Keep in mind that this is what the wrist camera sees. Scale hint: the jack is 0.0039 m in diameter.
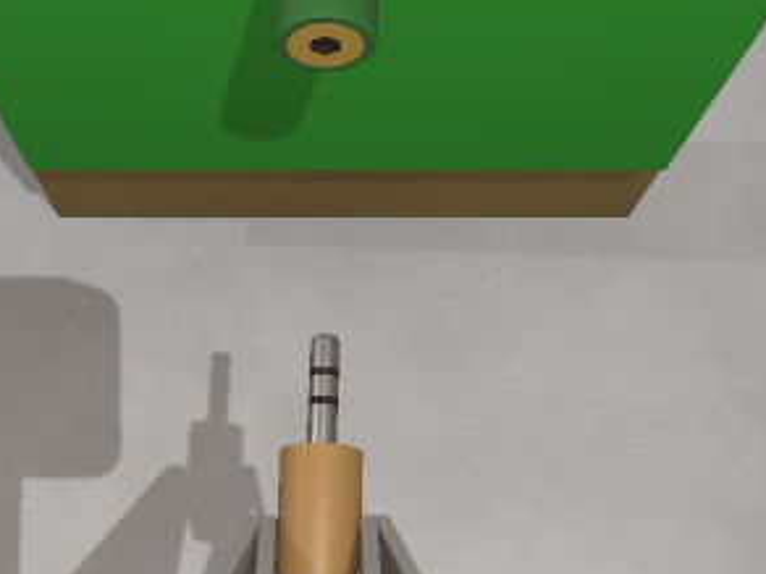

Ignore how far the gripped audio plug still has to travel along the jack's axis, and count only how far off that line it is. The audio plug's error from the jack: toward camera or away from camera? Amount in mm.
Away from camera, 4.7 mm.
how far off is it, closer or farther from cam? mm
farther, 4.7 mm
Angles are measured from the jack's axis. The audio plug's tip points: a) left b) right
b
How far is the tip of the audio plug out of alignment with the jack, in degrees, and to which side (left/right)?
2 degrees, right
